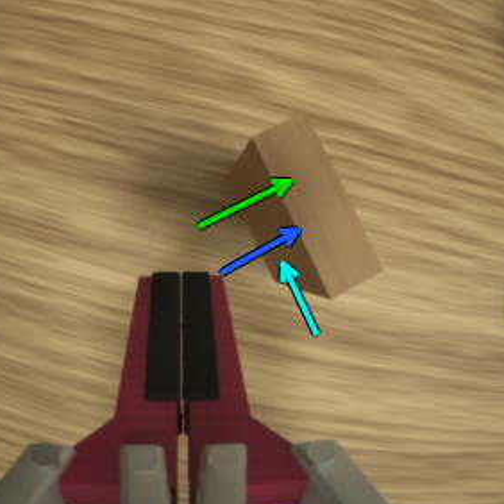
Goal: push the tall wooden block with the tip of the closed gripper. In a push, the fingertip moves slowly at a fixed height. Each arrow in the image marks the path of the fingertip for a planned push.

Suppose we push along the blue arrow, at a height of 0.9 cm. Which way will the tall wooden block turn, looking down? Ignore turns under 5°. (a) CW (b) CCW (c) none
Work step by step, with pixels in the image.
The push goes from [222, 272] to [297, 230].
In the image, it goes mostly right.
The center of mass is at [287, 215]. Projected to the push's height, it's at [269, 221].
The push's line passes below the center of mass.
Pushing right, below the center of mass, turns it counterclockwise.
Answer: b
